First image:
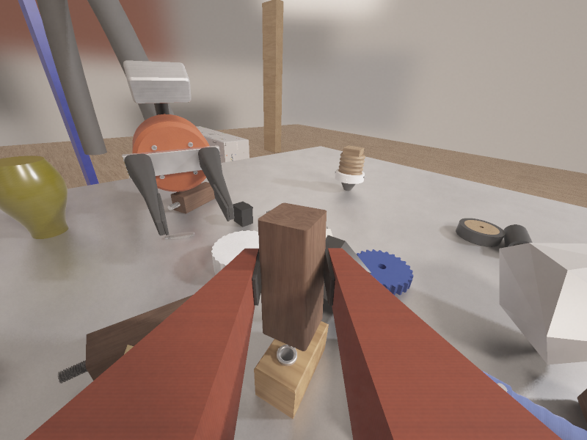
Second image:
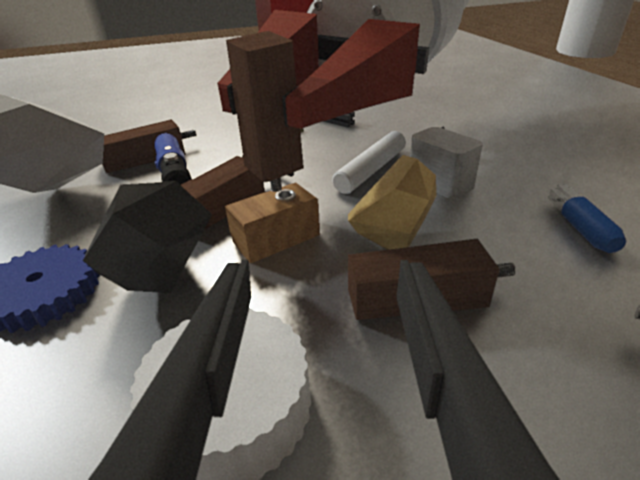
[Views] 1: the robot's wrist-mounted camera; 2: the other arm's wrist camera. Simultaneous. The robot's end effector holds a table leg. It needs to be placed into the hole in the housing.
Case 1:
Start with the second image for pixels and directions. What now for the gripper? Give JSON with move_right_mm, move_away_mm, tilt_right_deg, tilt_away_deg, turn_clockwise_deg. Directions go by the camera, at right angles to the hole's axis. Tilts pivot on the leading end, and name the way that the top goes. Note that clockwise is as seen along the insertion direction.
{"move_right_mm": 4.2, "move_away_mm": 0.5, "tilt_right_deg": 0, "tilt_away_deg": 4, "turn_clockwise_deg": 0}
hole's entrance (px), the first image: (286, 353)
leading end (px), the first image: (293, 343)
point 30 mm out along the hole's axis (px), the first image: (289, 310)
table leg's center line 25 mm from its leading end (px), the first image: (293, 305)
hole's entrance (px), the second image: (285, 194)
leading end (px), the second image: (276, 189)
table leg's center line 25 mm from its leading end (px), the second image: (271, 143)
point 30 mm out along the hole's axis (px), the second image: (279, 137)
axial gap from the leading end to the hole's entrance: 0.35 cm
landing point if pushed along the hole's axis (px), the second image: (277, 195)
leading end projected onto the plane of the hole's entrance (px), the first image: (293, 348)
